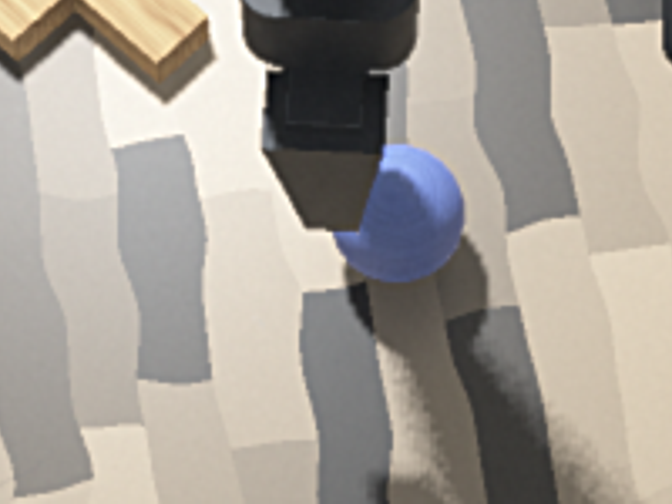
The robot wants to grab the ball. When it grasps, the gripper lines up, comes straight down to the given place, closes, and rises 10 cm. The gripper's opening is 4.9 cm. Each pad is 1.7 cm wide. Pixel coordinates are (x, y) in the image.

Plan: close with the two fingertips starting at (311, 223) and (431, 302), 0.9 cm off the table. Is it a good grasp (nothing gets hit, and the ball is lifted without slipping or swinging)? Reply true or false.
true
